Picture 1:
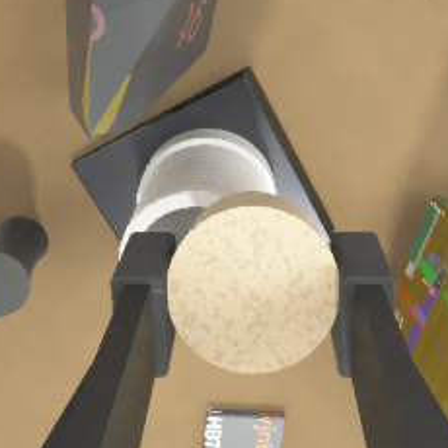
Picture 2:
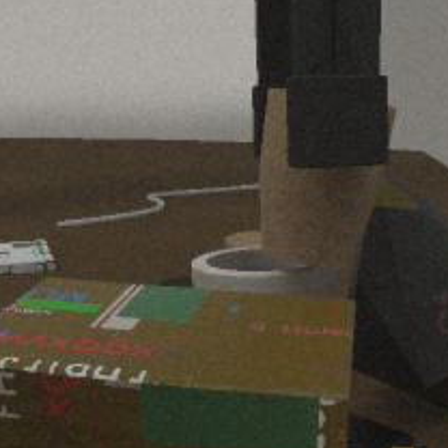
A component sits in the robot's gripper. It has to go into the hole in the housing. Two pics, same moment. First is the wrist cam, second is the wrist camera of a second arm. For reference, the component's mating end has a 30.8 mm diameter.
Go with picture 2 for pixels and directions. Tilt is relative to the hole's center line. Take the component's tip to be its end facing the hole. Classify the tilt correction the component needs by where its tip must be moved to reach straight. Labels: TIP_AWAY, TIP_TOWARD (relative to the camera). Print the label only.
TIP_AWAY
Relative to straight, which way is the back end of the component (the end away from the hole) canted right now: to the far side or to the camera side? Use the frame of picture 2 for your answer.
Far side
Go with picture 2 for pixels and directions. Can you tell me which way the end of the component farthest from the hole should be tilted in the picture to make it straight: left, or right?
Left
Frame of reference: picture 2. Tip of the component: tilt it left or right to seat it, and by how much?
Right by 9°
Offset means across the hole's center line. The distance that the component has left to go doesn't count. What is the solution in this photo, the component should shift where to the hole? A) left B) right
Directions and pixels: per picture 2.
A
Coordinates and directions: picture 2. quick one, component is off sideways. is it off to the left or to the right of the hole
to the right
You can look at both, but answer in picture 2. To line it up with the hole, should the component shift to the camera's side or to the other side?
the other side
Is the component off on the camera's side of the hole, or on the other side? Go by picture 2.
the camera's side
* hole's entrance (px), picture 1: [196, 264]
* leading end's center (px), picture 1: [253, 237]
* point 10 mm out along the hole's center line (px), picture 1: [193, 283]
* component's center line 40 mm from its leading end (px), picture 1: [253, 290]
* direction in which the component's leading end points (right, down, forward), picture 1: [0.00, -0.16, 0.99]
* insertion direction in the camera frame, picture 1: [-0.01, -0.32, 0.95]
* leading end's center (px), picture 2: [307, 258]
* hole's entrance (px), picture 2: [264, 258]
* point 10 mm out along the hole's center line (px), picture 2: [263, 222]
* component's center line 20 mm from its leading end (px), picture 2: [319, 180]
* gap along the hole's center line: 2.3 mm
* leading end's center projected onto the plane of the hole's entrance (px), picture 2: [307, 266]
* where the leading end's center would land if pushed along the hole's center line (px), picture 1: [253, 233]
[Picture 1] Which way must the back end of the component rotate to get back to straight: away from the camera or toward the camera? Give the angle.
Away from the camera, 10°
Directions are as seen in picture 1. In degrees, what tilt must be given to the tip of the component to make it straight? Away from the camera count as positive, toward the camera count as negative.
-10°
